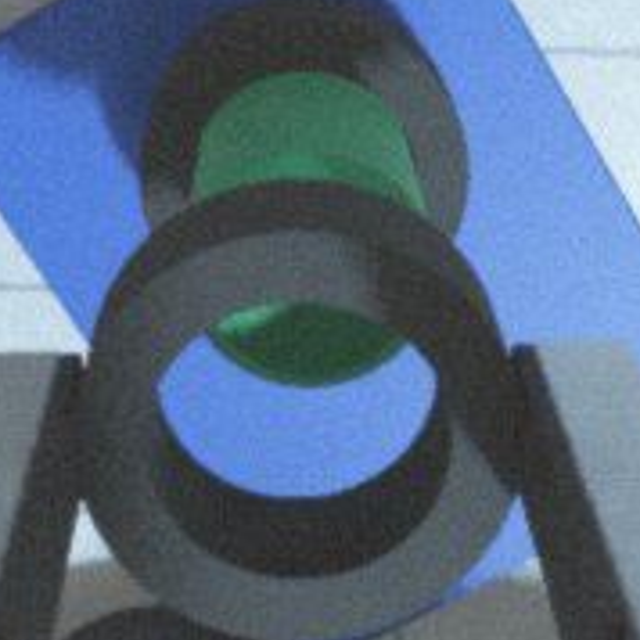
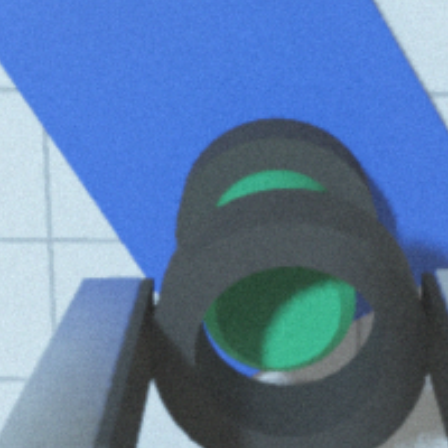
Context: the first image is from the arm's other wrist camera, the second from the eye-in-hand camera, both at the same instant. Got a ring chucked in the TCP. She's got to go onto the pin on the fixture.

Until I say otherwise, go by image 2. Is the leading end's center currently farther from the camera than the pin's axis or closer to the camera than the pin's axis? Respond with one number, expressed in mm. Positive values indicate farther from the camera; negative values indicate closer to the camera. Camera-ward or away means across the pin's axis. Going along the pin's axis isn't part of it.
-3.9
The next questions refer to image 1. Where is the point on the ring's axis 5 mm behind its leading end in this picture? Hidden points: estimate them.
(297, 407)
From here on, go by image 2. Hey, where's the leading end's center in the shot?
(288, 307)
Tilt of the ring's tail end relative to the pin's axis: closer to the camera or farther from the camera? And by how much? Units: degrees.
0°
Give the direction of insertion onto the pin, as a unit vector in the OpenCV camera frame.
[0.00, -0.22, 0.97]
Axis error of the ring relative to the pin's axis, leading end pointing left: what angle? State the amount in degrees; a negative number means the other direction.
0
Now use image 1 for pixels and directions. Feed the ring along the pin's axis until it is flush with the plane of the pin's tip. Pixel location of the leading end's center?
(295, 332)
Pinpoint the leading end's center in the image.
(296, 371)
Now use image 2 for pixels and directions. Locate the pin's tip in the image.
(278, 311)
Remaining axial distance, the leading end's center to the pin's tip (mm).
6.1 mm
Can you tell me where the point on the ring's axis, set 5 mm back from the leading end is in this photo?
(289, 330)
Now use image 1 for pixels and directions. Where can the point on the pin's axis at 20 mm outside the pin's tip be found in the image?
(319, 423)
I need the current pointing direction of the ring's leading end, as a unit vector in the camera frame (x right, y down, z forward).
[0.00, -0.22, 0.97]
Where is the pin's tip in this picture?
(310, 283)
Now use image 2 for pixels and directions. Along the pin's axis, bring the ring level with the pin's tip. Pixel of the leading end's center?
(287, 281)
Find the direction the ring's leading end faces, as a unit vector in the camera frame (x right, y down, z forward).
[0.00, -0.22, 0.97]
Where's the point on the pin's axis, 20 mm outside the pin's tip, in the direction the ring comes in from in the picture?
(279, 412)
